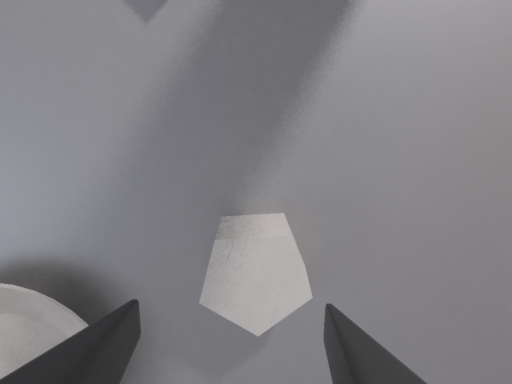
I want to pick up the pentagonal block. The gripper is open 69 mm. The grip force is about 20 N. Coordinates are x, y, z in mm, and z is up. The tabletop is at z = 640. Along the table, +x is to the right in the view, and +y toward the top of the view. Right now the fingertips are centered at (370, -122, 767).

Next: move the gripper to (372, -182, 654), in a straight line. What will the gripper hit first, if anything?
The pentagonal block
